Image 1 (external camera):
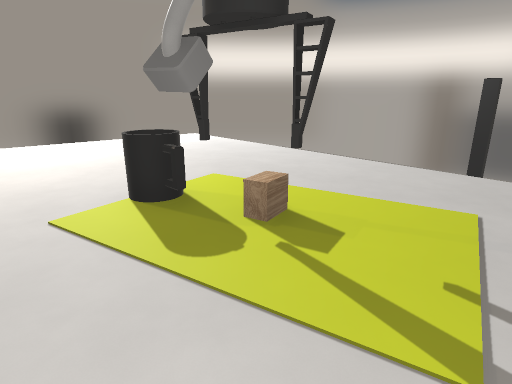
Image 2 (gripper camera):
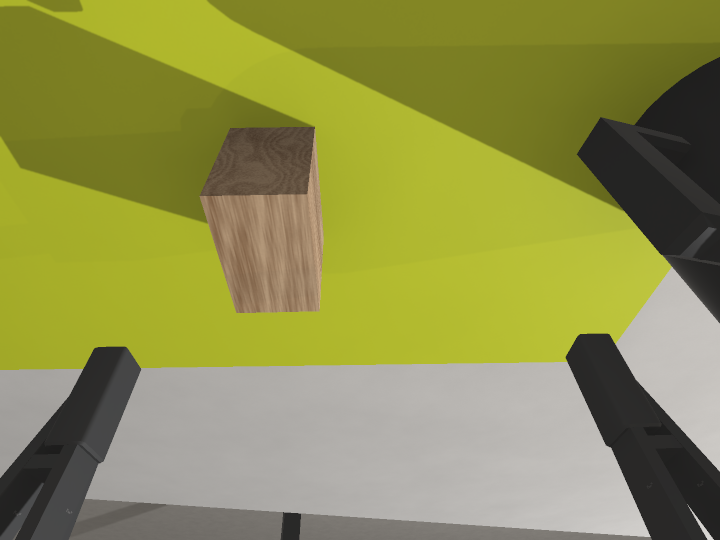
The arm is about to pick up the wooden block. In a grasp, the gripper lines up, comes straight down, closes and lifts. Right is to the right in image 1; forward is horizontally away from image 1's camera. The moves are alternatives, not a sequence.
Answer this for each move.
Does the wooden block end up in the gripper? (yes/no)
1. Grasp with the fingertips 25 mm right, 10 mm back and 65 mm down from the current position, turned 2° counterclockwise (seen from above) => yes
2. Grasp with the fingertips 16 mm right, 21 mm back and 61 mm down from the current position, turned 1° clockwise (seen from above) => yes
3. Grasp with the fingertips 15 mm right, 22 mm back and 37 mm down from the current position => yes
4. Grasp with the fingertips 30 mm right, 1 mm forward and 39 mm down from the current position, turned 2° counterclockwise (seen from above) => yes
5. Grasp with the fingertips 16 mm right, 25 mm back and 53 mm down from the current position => yes
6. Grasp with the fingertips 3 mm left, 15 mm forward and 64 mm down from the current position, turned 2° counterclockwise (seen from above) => no
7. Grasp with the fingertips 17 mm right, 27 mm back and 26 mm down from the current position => no
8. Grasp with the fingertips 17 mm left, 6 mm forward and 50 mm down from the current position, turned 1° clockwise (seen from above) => no
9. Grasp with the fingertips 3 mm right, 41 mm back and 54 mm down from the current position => no
